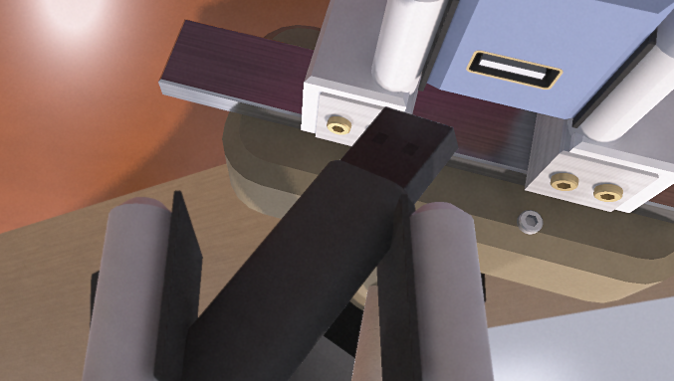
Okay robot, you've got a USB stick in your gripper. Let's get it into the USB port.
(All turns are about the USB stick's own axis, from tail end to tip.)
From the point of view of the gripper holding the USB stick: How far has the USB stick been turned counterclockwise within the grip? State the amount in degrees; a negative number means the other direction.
28.8
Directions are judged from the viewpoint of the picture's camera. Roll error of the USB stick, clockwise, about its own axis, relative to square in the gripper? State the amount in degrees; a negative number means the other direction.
-28.8
